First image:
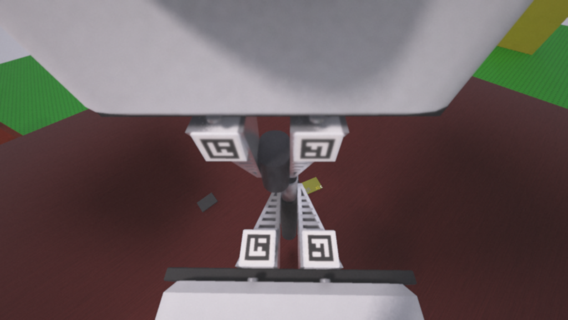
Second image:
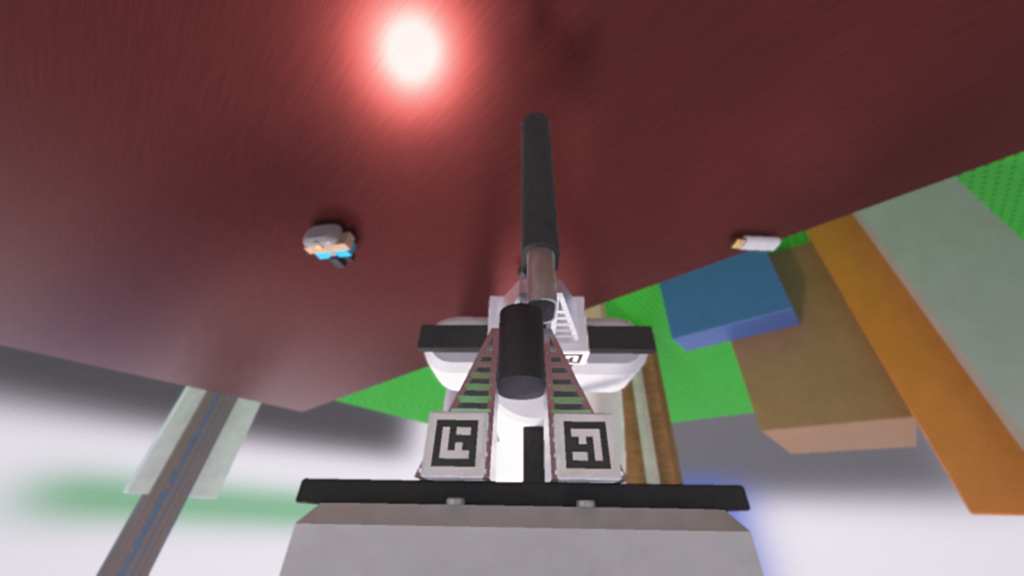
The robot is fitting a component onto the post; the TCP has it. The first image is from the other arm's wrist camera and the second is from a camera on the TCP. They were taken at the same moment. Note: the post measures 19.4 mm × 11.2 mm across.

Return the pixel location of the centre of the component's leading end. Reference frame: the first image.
(276, 175)
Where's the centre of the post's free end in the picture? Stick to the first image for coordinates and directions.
(289, 172)
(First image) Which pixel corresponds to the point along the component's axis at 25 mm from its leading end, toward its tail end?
(274, 149)
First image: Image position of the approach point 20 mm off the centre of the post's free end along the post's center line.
(289, 152)
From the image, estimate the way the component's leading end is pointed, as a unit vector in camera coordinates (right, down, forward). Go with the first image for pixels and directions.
[0.01, 0.62, 0.79]
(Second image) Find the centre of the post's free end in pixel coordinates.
(541, 311)
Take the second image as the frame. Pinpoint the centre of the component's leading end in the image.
(521, 319)
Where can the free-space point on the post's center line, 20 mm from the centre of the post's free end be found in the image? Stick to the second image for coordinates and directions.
(543, 361)
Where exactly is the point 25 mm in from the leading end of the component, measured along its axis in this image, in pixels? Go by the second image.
(521, 382)
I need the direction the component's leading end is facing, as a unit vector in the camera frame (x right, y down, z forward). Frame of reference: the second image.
[0.01, -0.81, 0.59]
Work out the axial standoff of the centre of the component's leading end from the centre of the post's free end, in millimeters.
1.6 mm
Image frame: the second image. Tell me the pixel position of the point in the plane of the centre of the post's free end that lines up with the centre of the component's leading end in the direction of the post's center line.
(521, 316)
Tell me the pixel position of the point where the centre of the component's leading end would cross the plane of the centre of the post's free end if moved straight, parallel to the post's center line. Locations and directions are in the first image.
(276, 176)
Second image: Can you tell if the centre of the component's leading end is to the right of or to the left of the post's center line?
Left
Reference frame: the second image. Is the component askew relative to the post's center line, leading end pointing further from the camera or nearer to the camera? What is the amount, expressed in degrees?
Further, 1°
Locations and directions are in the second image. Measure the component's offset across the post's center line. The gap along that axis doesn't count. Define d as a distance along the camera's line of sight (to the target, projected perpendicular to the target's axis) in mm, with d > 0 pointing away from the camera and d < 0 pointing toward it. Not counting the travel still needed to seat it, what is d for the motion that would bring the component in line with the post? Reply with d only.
-3.1
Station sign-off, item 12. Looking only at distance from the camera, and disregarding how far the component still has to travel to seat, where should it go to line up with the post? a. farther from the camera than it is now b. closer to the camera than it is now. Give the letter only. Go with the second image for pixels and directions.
b
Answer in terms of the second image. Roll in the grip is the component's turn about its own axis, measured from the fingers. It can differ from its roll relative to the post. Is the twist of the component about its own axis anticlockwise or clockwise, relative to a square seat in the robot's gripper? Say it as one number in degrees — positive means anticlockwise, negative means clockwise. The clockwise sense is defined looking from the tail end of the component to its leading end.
0
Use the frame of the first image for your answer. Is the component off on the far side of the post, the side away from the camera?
No
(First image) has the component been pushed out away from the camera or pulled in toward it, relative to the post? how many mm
pulled in toward the camera, 2.9 mm
